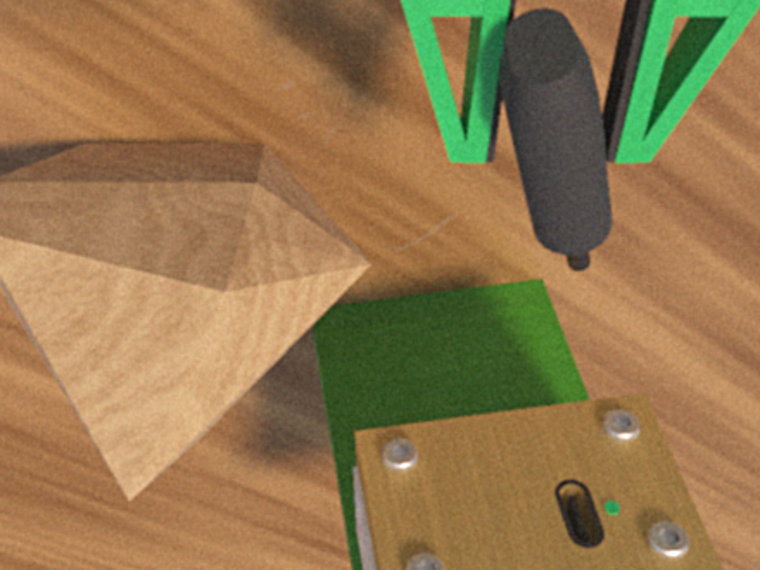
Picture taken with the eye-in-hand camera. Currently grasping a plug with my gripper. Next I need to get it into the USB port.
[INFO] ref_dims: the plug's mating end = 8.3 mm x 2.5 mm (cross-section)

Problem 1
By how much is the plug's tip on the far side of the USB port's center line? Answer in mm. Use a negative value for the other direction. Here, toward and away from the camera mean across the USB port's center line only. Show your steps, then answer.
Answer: Tip at (574, 239), USB port at (579, 512)
Gap along the axis ≈ 43.2 mm
Pushed straight in, it lands at (541, 468)
Its miss has a component of 35.1 px farther from the camera
Scale that way ≈ 6.21 px/mm
Offset = 35.1 / 6.21 = 5.7 mm
Final answer: +5.7
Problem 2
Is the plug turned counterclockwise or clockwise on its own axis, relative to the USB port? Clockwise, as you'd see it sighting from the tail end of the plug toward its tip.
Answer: Clockwise
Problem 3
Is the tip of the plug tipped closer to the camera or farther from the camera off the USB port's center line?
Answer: Farther
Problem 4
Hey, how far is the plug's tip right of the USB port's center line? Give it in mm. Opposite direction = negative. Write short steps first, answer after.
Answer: Tip at (574, 239), USB port at (579, 512)
Gap along the axis ≈ 43.2 mm
Pushed straight in, it lands at (541, 468)
Its miss has a component of 44.6 px left
Scale that way ≈ 7.75 px/mm
Offset = 44.6 / 7.75 = 5.8 mm
Final answer: -5.8
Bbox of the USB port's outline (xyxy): [560, 484, 598, 542]
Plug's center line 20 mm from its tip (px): (557, 140)
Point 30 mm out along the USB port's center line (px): (607, 365)
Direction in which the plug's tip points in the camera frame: [0.30, 0.47, 0.83]
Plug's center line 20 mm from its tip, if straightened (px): (595, 89)
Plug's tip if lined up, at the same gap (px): (623, 284)
